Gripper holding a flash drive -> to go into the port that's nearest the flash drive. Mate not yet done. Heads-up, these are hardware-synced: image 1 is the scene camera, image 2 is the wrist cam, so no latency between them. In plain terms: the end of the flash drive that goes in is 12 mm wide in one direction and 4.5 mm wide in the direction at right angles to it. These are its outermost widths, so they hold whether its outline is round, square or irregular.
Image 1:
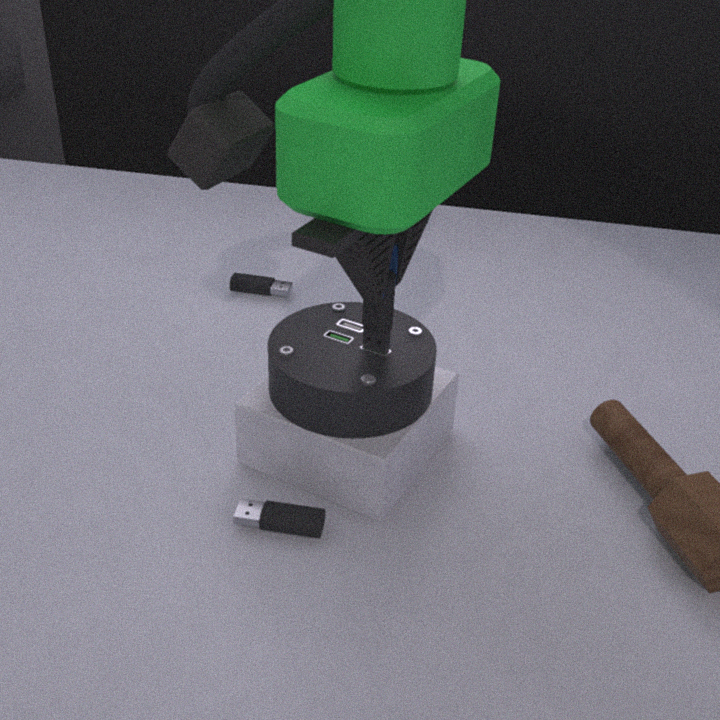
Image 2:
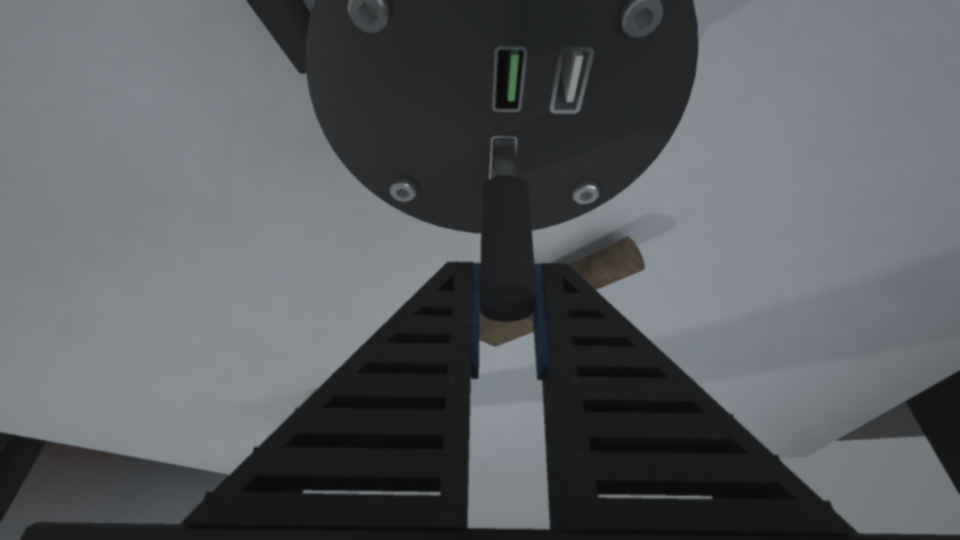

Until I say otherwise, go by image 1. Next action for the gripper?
It's lined up and straight, so push it straight in.
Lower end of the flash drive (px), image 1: x=375, y=348
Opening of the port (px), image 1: x=375, y=349
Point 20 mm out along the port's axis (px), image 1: x=377, y=311
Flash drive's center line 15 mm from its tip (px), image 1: x=377, y=320
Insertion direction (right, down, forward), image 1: [-0.04, 0.83, 0.55]
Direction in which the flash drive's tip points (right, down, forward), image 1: [-0.04, 0.83, 0.56]
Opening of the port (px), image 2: x=502, y=160
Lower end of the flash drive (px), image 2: x=503, y=160
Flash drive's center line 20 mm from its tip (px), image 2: x=505, y=225
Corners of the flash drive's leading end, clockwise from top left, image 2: x=495, y=139, x=515, y=139, x=510, y=179, x=492, y=179
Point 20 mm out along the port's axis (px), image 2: x=505, y=224
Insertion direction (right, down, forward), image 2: [0.01, -0.82, 0.57]
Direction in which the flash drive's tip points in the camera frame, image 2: [0.01, -0.83, 0.56]
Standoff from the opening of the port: 0.2 mm
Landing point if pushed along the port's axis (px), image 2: x=503, y=160
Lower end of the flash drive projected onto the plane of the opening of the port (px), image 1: x=375, y=348
